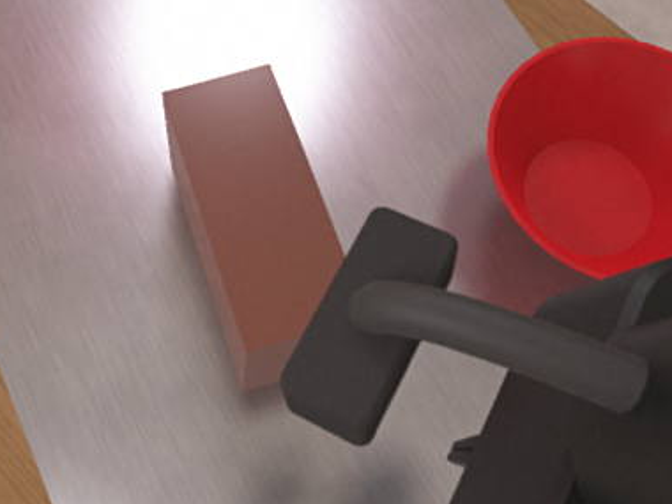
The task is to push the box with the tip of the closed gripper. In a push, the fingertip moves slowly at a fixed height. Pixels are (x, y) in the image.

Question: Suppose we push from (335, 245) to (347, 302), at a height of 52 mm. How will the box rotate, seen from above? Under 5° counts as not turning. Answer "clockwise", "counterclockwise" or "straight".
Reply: straight
